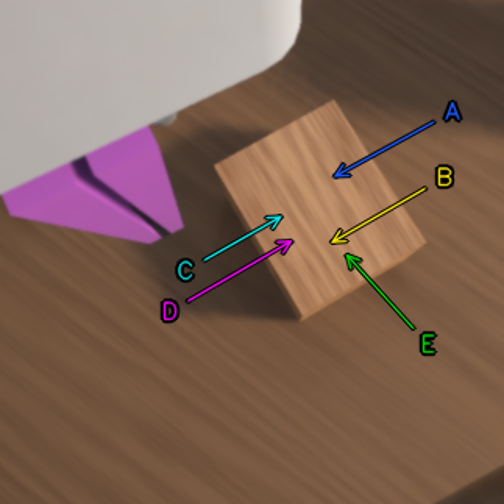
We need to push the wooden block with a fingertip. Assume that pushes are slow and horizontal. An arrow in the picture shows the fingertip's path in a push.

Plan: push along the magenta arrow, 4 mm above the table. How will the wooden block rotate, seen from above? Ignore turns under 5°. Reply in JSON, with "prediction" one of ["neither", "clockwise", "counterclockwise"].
{"prediction": "neither"}
